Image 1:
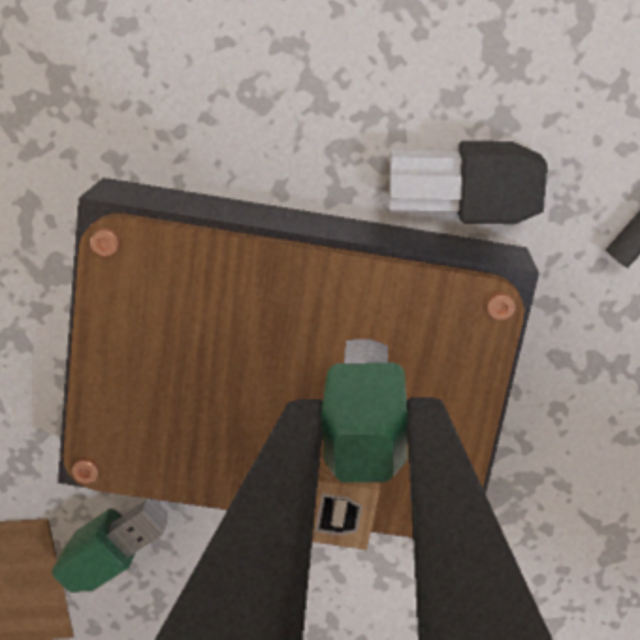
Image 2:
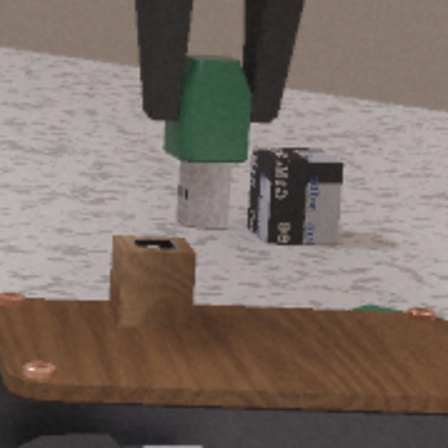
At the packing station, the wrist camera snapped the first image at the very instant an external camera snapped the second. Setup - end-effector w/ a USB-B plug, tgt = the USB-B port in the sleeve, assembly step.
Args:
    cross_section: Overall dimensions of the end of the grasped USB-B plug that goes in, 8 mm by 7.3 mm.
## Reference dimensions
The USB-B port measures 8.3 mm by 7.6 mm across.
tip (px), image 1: (367, 359)
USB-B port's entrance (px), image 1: (339, 515)
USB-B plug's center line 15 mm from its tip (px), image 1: (365, 404)
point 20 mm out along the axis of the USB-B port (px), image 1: (334, 585)
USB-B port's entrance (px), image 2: (154, 244)
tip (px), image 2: (200, 225)
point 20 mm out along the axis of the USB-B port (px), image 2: (161, 141)
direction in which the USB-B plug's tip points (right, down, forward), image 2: [-0.07, 1.00, -0.01]
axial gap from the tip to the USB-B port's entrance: 12 mm
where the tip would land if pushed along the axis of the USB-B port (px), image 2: (195, 294)
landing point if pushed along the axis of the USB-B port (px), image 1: (368, 329)

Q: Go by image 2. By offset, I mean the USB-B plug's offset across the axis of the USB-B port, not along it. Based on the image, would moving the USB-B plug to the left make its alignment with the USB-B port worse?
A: No

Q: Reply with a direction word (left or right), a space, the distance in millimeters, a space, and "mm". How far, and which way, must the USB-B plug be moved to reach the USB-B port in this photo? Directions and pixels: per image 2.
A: left 8 mm

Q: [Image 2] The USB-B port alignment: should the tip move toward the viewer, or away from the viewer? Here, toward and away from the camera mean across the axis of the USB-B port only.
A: away

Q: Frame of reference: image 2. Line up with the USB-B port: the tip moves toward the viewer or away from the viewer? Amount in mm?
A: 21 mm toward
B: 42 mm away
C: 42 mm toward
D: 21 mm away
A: B

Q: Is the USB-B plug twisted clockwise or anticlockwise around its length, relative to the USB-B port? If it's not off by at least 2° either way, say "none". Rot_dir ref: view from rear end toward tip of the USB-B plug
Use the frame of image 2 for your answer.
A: anticlockwise

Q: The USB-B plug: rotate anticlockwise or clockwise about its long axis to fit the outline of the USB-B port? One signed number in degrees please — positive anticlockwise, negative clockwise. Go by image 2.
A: -11

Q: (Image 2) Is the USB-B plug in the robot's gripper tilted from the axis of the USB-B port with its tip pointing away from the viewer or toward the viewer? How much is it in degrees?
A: 1° toward
